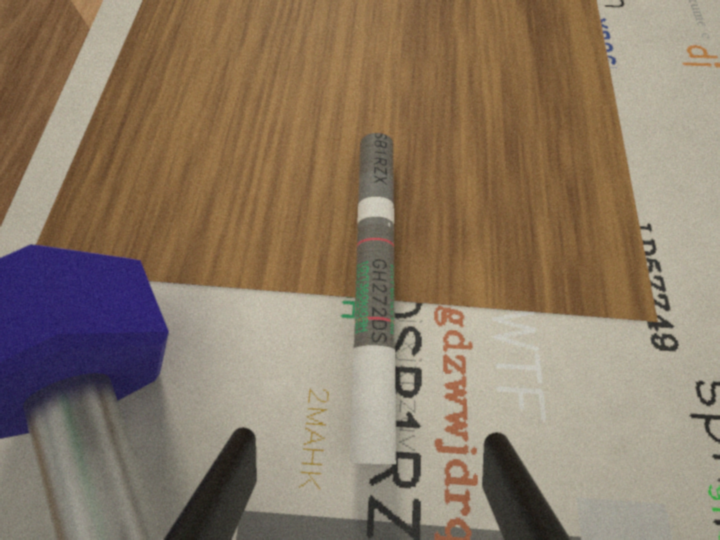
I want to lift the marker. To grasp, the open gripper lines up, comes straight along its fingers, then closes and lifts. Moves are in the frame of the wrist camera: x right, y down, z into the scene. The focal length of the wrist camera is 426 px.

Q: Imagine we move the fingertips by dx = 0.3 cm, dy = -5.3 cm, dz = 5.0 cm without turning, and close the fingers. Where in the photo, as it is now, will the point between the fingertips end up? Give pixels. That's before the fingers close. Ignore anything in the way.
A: (374, 250)

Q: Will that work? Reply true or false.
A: false
